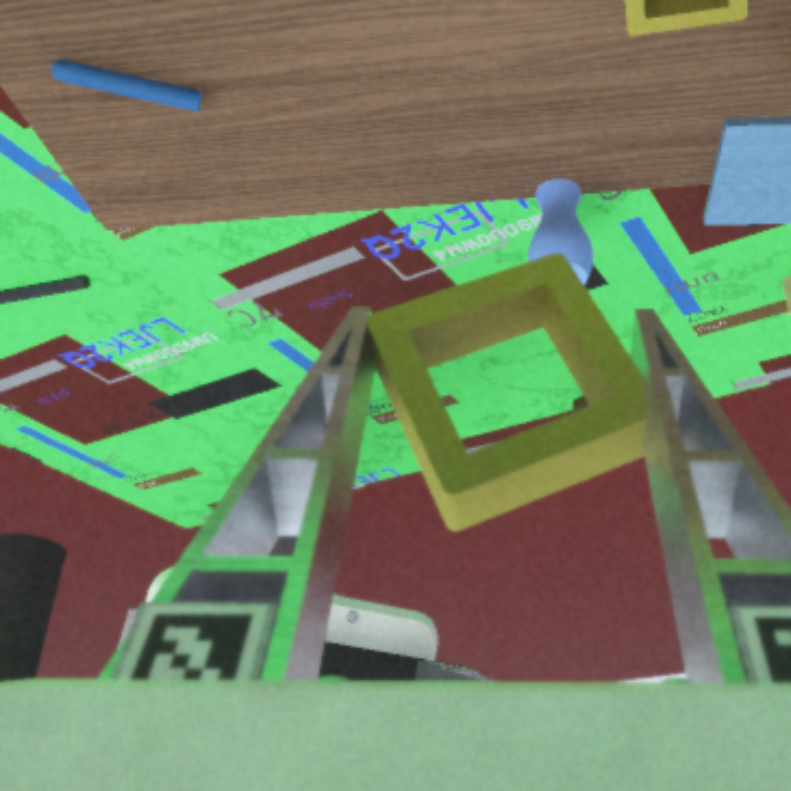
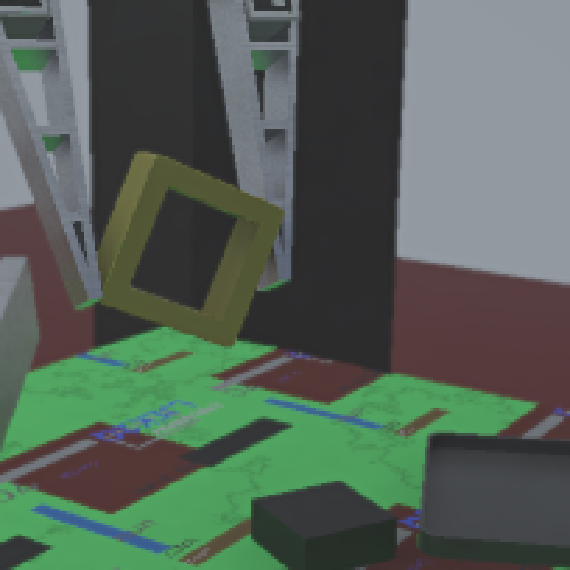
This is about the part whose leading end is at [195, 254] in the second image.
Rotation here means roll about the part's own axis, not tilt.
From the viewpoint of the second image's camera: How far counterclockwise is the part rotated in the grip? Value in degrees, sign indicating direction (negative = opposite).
-24
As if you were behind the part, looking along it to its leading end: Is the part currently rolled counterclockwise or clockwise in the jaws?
Counterclockwise
